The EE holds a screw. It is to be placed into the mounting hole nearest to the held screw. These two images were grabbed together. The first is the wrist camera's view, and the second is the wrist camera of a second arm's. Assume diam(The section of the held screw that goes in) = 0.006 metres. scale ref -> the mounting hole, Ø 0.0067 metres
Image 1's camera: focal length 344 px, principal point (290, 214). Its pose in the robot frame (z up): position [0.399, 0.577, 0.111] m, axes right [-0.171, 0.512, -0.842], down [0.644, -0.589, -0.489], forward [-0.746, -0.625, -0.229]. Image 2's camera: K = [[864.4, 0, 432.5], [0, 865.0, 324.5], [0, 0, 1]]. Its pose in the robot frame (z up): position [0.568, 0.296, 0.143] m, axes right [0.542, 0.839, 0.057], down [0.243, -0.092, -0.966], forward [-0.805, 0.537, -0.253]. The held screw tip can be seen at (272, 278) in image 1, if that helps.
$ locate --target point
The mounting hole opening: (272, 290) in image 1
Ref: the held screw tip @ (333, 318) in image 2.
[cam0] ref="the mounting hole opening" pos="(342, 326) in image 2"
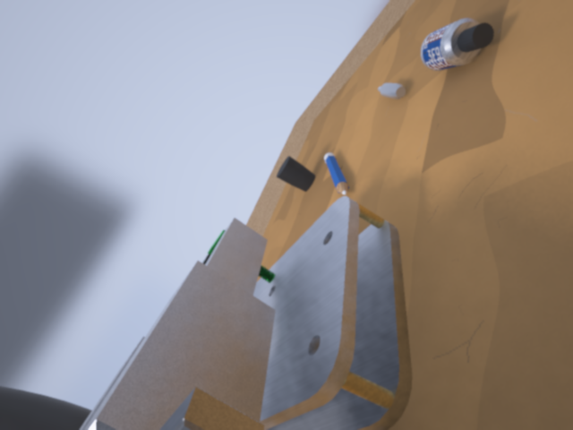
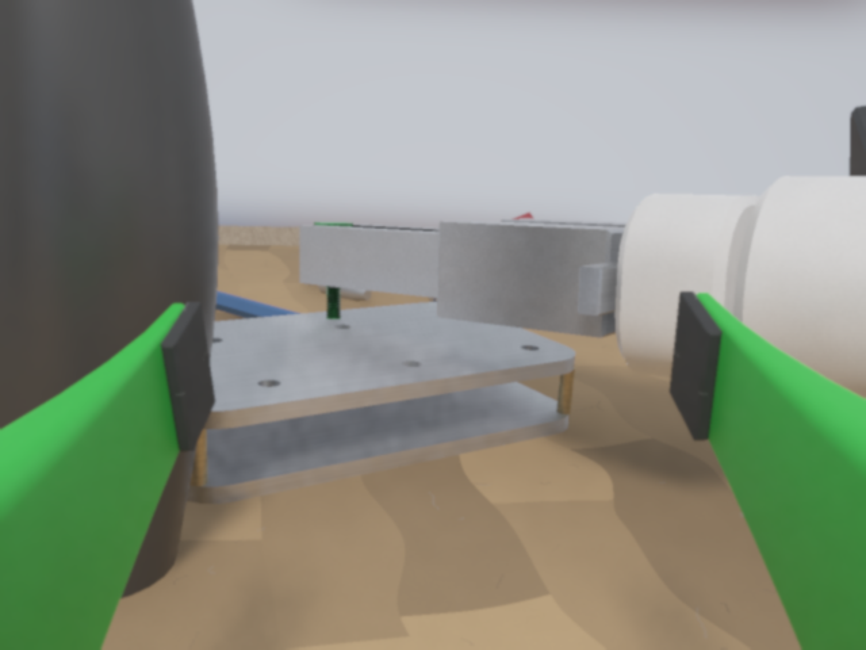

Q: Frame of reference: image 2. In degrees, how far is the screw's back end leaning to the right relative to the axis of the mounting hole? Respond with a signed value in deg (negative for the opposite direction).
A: -1.5
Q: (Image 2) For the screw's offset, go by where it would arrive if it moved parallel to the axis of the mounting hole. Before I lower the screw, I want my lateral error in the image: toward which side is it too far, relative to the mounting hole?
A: The left.
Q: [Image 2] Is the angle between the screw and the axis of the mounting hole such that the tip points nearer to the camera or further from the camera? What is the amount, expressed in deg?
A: Nearer, 5.9 degrees
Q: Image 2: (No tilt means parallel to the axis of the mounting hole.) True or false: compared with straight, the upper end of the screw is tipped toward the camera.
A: False
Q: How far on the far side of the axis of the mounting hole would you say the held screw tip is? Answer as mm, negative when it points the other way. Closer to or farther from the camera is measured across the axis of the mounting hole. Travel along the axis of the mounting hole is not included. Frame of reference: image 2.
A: +6.1
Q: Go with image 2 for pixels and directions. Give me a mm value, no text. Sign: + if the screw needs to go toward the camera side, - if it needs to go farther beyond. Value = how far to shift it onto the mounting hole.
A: 6.1
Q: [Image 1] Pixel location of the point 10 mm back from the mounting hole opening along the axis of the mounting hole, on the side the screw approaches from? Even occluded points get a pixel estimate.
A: (255, 281)
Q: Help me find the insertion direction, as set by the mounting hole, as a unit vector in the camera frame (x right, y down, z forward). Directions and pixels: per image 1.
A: [0.84, 0.49, 0.23]
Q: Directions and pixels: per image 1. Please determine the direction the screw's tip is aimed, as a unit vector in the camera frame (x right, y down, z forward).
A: [0.81, 0.57, 0.17]
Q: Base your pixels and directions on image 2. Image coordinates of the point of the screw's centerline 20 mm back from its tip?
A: (333, 265)
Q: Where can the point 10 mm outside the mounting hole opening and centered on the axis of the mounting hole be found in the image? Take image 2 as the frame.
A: (343, 300)
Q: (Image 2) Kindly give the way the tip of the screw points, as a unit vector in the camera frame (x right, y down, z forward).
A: [-0.02, 0.99, 0.16]
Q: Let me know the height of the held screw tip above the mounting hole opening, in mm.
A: 1.5 mm
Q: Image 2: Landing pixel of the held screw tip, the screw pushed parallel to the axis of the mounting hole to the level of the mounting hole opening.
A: (333, 322)
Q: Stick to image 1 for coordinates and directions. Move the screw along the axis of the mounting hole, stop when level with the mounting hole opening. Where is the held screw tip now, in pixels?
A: (274, 279)
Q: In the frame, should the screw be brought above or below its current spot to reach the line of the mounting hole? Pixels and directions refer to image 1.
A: Below
